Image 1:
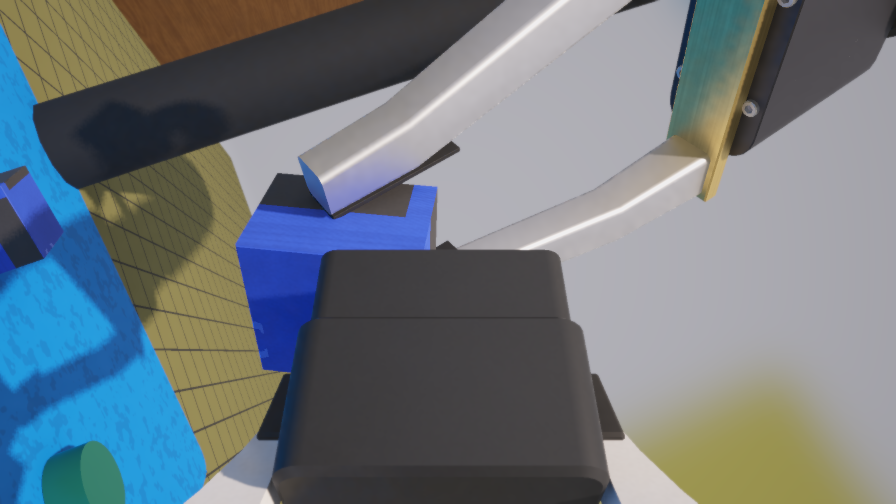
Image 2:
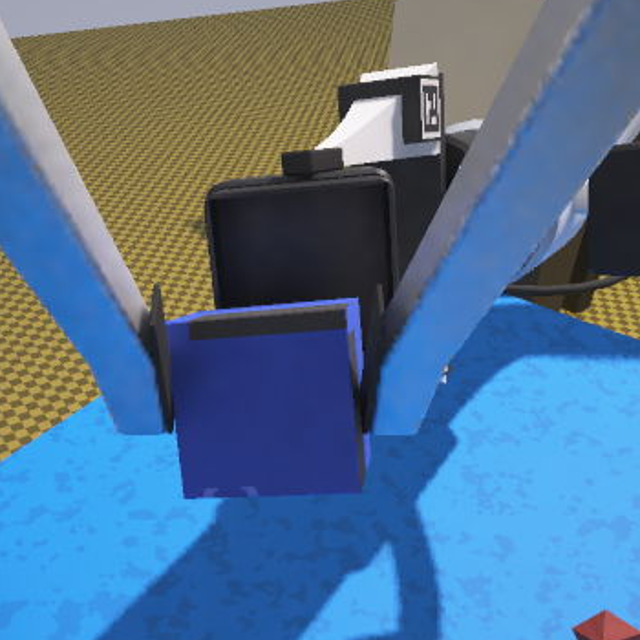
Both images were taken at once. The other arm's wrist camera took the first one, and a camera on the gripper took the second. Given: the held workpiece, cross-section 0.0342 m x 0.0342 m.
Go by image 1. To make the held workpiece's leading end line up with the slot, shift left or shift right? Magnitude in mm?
20.2 mm right
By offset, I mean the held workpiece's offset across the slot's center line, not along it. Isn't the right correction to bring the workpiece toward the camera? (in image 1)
Yes
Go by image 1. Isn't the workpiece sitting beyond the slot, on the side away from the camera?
Yes
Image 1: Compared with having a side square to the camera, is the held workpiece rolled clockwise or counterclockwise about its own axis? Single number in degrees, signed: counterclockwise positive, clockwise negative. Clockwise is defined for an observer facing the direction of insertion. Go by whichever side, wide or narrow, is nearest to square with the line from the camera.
-18
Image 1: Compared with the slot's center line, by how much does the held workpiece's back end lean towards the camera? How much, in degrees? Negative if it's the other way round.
-7
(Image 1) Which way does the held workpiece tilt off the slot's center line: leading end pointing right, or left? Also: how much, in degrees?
7° left
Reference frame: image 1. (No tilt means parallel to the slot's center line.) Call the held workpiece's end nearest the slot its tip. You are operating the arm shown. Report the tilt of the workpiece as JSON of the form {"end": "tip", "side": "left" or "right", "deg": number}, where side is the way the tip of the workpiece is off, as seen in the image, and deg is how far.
{"end": "tip", "side": "left", "deg": 7}
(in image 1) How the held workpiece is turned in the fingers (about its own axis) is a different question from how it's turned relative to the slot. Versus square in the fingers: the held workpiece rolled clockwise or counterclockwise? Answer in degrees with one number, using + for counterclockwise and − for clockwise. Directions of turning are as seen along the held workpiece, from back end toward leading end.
6
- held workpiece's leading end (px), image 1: (334, 321)
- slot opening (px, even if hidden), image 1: (440, 321)
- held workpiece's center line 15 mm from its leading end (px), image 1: (351, 272)
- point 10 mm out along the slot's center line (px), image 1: (440, 281)
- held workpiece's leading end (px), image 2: (285, 383)
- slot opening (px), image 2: (304, 281)
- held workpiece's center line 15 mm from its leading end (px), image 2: (271, 397)
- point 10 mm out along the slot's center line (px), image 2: (304, 289)
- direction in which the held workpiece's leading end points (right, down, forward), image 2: [0.20, -0.19, 0.96]
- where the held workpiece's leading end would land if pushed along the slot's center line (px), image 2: (285, 377)
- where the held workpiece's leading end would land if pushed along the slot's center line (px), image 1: (331, 340)
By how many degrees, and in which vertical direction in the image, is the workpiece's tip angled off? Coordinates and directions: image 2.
6° down
